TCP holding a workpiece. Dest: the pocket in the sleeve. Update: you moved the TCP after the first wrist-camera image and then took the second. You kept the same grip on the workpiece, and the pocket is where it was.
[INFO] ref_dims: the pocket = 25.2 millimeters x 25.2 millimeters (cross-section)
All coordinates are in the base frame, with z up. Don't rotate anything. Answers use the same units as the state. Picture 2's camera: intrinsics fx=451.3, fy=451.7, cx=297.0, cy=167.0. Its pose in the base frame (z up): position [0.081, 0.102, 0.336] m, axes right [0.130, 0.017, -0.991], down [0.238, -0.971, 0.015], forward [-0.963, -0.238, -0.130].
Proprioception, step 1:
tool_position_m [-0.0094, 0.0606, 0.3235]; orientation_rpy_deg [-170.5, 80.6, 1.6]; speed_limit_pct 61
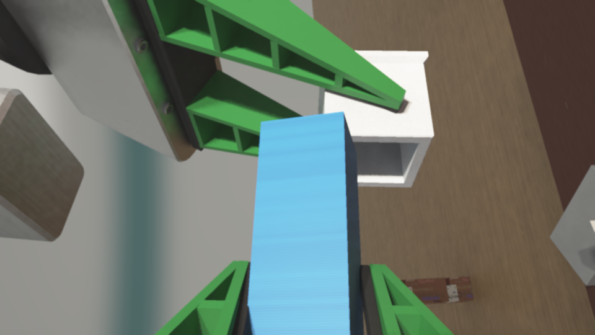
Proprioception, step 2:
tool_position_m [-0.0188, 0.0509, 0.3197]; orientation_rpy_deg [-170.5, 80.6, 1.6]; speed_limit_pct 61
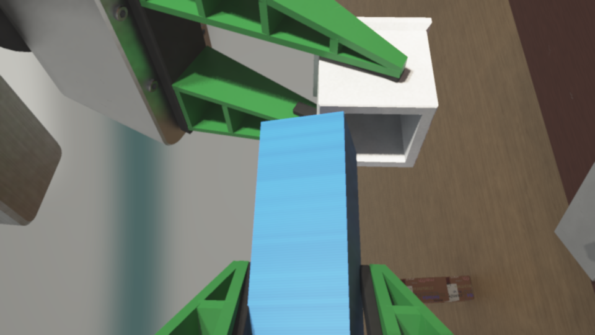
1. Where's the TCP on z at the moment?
0.3197
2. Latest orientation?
[-170.5, 80.6, 1.6]
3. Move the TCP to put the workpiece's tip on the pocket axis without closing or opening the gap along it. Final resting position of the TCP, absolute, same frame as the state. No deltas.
[-0.0239, 0.0431, 0.3007]
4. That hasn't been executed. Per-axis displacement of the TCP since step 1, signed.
[-0.0094, -0.0097, -0.0038]
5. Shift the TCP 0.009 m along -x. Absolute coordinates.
[-0.0278, 0.0509, 0.3197]
